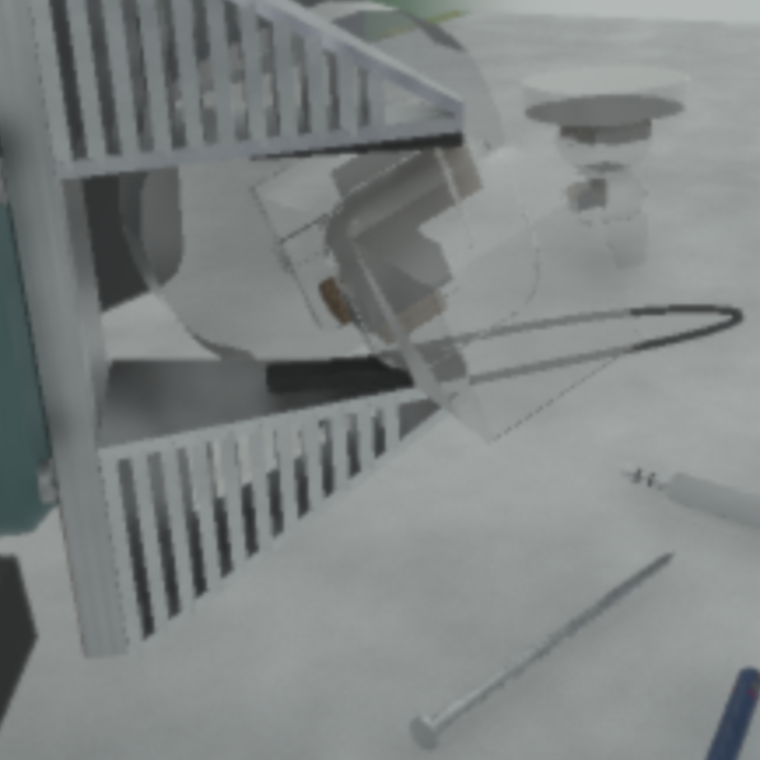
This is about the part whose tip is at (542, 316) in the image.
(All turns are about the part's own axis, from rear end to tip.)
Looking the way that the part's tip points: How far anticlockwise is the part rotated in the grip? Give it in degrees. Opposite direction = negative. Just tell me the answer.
-21

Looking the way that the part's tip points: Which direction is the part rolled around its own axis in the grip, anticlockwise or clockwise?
Clockwise

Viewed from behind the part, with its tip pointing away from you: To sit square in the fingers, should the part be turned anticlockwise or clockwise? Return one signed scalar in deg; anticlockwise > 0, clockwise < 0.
21

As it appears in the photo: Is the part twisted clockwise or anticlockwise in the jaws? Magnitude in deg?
Anticlockwise, 21°
